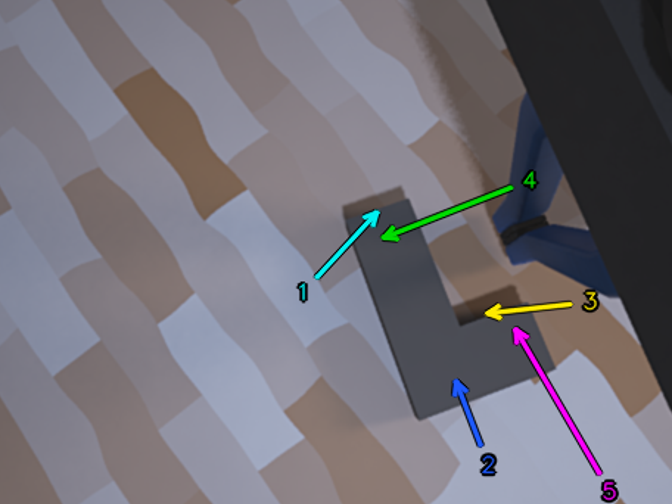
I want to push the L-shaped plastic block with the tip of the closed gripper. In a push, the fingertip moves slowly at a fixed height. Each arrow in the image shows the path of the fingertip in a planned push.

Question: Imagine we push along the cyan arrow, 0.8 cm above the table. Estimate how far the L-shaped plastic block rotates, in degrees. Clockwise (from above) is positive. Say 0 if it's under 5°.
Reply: 21
